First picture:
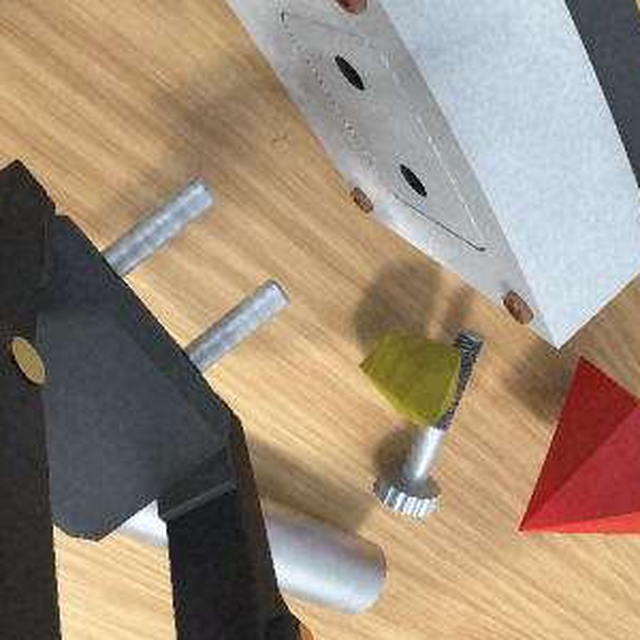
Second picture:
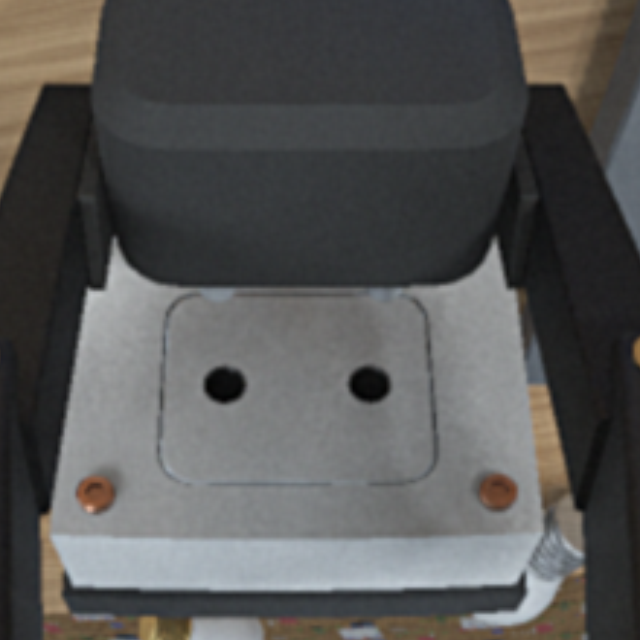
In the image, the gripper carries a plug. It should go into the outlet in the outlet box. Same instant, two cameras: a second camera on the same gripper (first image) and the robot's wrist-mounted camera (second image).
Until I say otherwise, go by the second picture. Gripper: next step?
It's lined up and straight, so guide it straight in.
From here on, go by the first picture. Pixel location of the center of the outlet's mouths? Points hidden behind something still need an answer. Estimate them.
(383, 128)
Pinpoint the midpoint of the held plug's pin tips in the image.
(246, 240)
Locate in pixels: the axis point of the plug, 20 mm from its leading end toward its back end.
(127, 335)
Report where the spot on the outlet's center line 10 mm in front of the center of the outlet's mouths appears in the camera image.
(327, 174)
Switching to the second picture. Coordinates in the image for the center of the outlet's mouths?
(297, 384)
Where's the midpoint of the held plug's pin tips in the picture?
(300, 288)
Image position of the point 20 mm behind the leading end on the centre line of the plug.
(304, 185)
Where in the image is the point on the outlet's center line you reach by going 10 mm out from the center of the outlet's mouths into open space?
(298, 348)
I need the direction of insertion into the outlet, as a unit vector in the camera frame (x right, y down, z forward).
[0.00, 0.65, 0.76]
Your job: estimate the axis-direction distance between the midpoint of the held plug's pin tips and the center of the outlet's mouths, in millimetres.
24
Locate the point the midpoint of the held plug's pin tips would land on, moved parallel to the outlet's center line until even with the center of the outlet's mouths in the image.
(297, 383)
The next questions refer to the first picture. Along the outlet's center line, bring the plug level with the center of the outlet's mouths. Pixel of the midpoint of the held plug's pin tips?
(382, 128)
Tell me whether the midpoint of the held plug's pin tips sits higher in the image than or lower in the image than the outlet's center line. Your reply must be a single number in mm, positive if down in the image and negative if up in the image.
0
